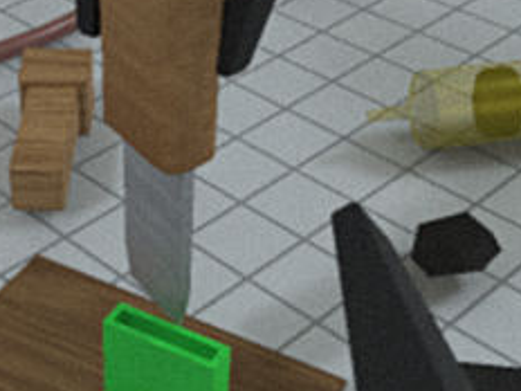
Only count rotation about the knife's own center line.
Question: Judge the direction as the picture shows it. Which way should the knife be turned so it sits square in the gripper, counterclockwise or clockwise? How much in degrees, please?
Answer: Counterclockwise, 27°
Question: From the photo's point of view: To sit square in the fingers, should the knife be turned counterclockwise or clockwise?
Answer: Counterclockwise
